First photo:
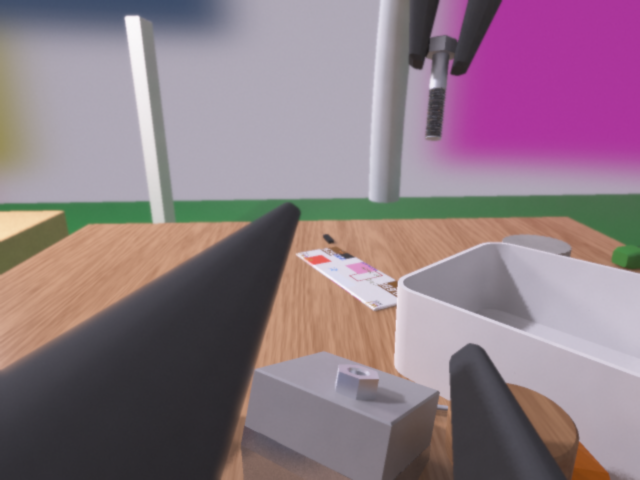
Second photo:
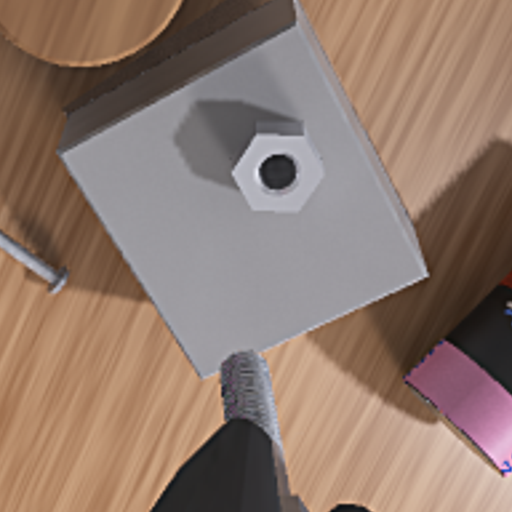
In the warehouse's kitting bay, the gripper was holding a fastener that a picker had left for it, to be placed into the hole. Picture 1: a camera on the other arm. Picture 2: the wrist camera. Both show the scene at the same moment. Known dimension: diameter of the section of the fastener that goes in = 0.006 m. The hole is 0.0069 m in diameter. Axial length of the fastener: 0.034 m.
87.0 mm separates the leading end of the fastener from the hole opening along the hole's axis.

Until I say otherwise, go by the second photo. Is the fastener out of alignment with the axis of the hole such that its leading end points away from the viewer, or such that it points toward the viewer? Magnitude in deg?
3.3° toward

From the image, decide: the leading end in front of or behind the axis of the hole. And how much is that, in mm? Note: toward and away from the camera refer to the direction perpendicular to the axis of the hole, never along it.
9.7 mm in front

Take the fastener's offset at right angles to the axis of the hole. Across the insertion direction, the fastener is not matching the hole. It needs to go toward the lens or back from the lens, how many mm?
Back from the lens, 9.7 mm.
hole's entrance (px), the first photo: [358, 371]
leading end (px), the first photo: [433, 139]
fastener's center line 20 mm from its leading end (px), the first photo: [438, 81]
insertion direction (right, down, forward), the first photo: [-0.17, 0.98, 0.04]
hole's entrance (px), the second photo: [277, 173]
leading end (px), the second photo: [244, 370]
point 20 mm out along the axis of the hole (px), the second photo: [281, 217]
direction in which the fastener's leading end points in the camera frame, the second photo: [0.01, -0.55, 0.83]
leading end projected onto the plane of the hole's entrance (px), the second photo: [240, 125]
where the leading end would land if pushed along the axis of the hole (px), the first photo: [388, 380]
